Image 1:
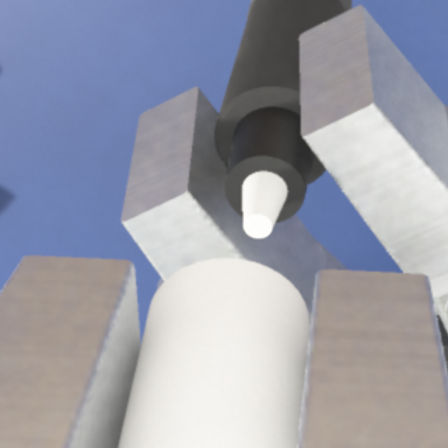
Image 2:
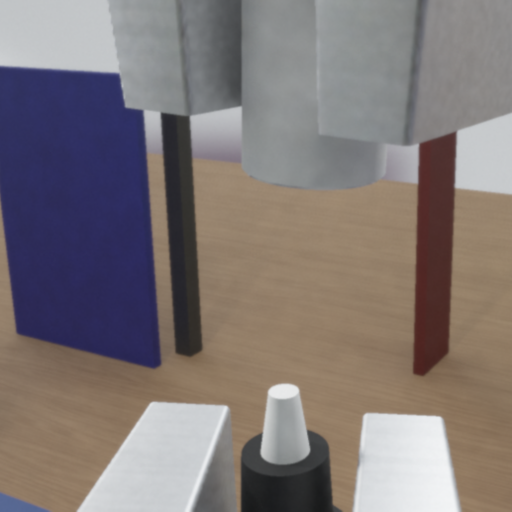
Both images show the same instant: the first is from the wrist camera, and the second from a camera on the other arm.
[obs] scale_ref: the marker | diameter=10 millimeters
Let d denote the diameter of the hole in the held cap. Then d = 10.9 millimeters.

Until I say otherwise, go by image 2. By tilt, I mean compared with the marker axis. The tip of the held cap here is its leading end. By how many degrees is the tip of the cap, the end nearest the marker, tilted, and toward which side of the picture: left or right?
3° to the left
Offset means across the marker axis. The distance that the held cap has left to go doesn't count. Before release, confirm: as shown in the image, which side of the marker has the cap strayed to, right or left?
Right
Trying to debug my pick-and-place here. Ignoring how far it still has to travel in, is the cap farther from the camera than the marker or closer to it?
Farther
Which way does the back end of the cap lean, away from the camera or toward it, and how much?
Toward the camera, 2 degrees.
